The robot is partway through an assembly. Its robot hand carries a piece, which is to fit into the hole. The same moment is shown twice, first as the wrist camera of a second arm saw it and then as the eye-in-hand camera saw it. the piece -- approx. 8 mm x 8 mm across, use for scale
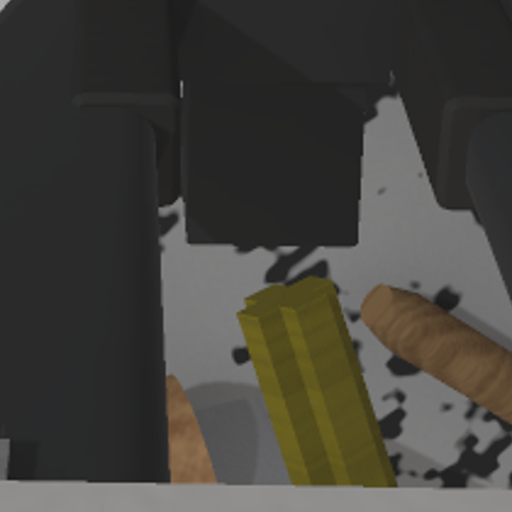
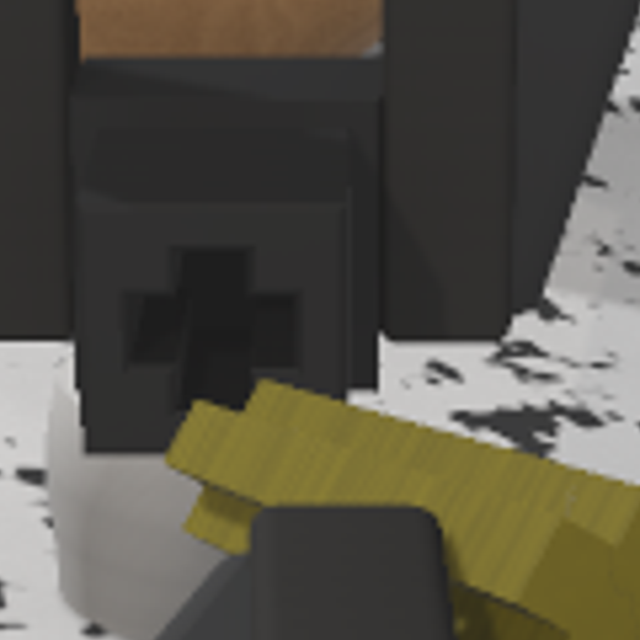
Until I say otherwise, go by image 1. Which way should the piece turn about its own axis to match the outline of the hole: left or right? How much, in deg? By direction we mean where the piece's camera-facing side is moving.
31° left
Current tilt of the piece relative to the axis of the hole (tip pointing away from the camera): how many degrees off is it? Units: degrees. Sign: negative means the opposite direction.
+12
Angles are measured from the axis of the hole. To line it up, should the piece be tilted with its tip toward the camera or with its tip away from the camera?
Tilt it 12° with its tip toward the camera.
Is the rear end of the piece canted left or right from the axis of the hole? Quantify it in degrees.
20° right
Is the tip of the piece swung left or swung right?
It's swung left.
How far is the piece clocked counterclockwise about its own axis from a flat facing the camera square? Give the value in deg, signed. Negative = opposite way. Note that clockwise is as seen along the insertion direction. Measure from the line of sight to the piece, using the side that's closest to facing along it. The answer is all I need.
-29
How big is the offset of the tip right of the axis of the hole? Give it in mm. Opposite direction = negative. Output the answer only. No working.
+1.9
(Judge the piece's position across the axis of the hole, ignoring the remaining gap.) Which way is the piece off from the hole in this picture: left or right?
right
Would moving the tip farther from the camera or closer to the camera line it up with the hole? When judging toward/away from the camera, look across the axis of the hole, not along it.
Closer
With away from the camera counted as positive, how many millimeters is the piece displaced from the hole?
3.7 mm
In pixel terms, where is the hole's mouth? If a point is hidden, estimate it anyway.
(264, 208)
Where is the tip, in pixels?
(284, 296)
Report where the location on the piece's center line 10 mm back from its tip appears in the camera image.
(319, 407)
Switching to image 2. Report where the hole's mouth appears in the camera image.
(212, 333)
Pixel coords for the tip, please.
(251, 470)
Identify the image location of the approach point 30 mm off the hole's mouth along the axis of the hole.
(178, 558)
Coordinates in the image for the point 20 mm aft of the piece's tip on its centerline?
(384, 520)
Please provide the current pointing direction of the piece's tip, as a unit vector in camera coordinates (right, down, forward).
[-0.23, -0.11, 0.97]
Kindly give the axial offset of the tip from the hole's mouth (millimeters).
10.0
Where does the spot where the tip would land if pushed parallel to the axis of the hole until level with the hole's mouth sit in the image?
(258, 400)
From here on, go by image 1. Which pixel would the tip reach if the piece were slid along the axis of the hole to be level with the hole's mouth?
(288, 189)
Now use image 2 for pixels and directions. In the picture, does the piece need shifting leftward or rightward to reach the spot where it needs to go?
It needs shifting leftward.
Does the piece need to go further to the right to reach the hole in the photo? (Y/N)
N
